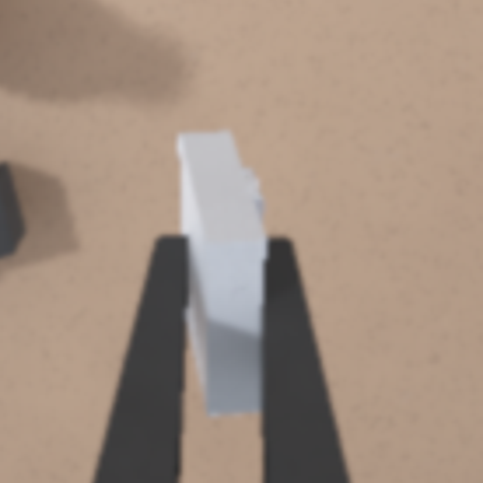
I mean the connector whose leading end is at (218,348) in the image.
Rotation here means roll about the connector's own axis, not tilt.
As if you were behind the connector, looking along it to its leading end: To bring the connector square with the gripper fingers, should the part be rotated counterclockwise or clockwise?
Clockwise

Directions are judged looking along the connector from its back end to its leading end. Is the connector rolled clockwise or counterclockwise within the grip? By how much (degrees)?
Counterclockwise, 8 degrees

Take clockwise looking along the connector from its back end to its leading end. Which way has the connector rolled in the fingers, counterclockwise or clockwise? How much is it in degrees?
Counterclockwise, 8 degrees

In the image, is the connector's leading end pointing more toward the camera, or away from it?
Away

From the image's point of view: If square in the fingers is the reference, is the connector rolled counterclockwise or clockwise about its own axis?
Counterclockwise
